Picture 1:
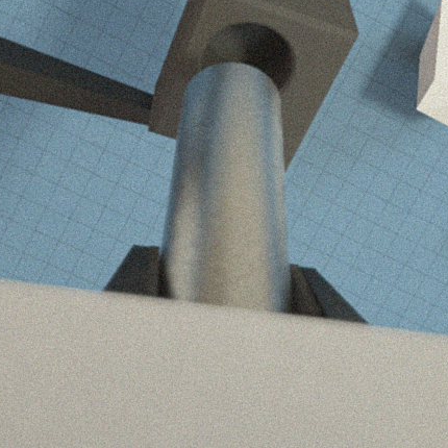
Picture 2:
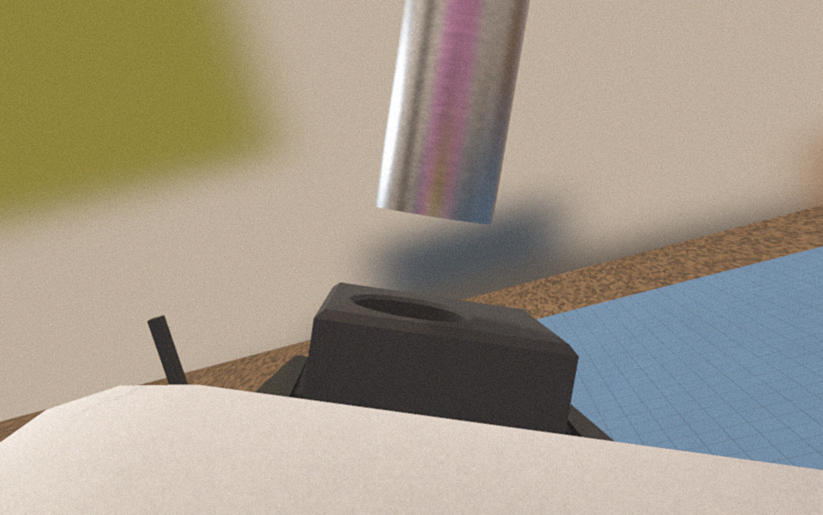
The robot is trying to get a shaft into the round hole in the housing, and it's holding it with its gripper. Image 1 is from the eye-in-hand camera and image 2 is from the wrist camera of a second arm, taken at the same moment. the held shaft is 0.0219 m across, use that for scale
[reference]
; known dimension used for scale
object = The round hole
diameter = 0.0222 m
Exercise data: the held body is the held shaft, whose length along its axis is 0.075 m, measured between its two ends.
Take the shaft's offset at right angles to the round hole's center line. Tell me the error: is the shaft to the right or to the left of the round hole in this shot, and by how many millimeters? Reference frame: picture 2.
To the right, 1 millimeter
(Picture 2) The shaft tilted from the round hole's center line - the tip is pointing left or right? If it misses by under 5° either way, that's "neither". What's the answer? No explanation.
neither
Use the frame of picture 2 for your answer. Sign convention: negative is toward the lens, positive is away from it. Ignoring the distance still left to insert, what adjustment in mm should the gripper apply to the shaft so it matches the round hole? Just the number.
3
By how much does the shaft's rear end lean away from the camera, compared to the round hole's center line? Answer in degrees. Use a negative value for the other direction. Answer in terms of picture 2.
-1
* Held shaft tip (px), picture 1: [231, 105]
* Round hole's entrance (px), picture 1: [246, 66]
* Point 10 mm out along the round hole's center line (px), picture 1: [247, 87]
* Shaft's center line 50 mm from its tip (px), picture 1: [224, 264]
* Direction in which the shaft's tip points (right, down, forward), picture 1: [0.05, -0.57, 0.82]
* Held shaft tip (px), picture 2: [433, 215]
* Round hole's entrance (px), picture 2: [411, 307]
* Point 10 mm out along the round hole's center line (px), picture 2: [419, 255]
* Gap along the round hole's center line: 18 mm
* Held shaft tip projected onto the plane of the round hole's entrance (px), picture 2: [418, 311]
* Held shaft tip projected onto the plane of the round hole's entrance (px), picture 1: [231, 65]
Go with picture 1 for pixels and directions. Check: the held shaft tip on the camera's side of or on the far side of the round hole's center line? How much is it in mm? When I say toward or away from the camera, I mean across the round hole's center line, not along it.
0 mm
